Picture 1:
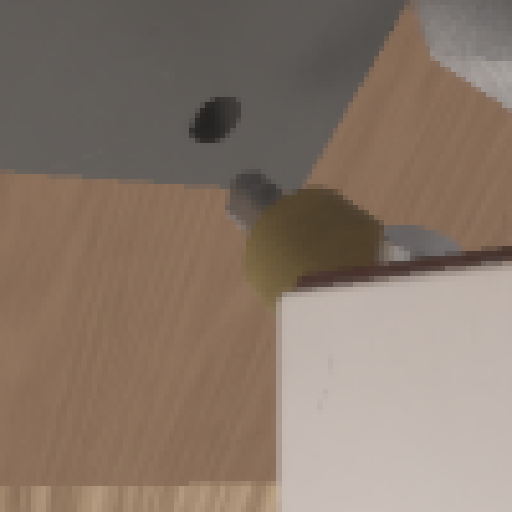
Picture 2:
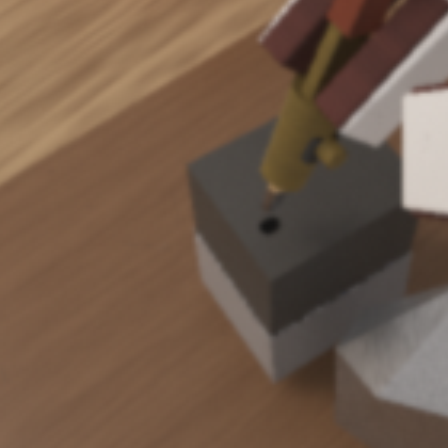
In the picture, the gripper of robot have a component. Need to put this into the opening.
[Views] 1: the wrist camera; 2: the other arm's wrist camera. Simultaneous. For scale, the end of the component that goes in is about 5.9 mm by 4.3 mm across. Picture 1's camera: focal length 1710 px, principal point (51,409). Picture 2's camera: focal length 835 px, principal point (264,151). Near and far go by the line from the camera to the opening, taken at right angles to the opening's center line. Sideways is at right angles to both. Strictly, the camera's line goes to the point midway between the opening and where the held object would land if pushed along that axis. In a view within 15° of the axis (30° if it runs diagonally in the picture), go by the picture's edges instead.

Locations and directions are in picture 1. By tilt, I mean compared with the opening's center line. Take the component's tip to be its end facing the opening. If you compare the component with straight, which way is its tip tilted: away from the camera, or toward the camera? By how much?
Away from the camera, 16 degrees
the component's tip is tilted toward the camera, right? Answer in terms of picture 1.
no
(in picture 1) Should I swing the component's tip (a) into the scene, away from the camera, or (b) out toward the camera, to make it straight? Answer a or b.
b
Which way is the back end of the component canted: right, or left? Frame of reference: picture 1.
It's canted right.
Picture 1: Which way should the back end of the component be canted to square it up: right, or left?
It should be canted left.
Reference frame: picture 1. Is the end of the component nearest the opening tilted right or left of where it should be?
left
